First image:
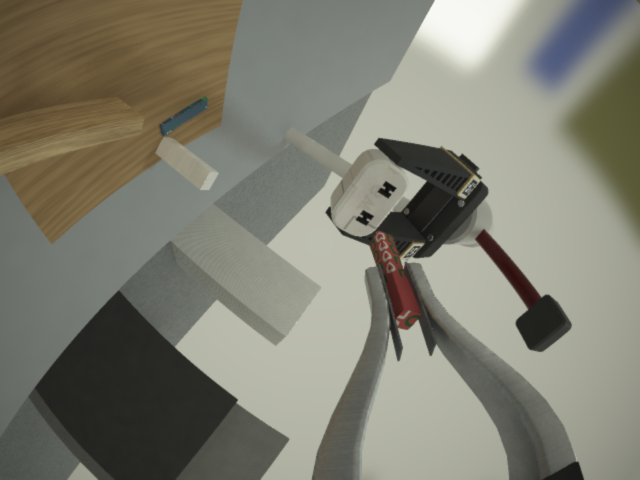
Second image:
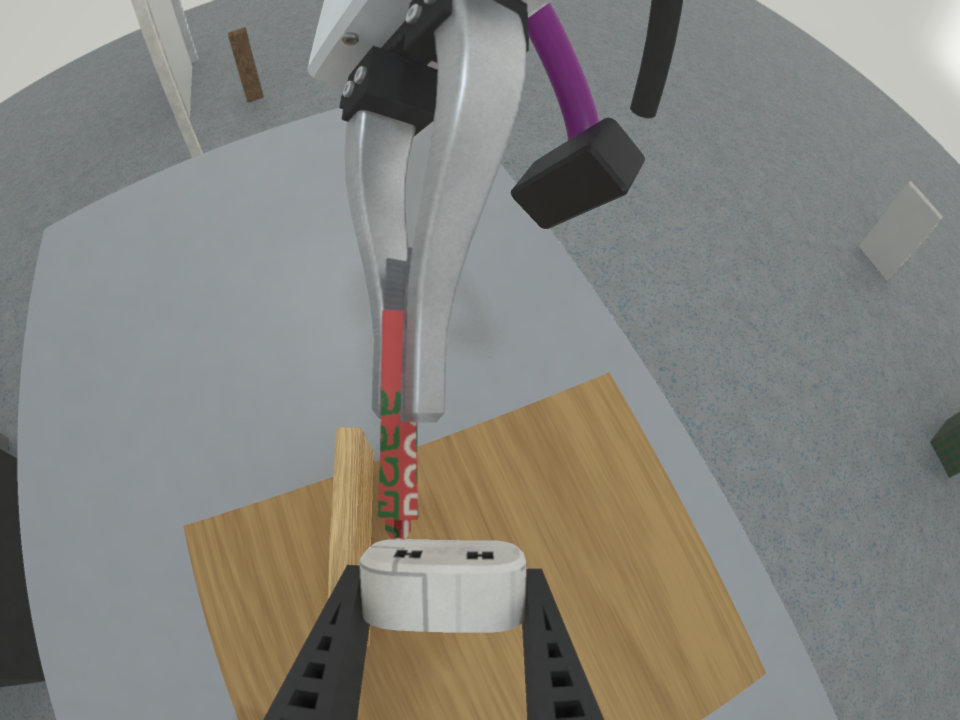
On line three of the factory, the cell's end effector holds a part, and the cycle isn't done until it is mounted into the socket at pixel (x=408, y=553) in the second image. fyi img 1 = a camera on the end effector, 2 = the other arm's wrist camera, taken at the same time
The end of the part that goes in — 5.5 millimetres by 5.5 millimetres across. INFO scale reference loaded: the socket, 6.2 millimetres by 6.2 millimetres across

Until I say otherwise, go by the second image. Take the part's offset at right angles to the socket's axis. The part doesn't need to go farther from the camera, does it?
Yes, it does.
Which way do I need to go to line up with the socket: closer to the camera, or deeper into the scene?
Deeper into the scene.
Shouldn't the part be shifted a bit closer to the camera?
No
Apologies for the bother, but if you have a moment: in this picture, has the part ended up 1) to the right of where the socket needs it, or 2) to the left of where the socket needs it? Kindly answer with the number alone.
2
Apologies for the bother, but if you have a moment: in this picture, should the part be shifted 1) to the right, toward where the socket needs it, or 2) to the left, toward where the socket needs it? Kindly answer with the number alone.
1
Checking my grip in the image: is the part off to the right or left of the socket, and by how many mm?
Left, 2 mm
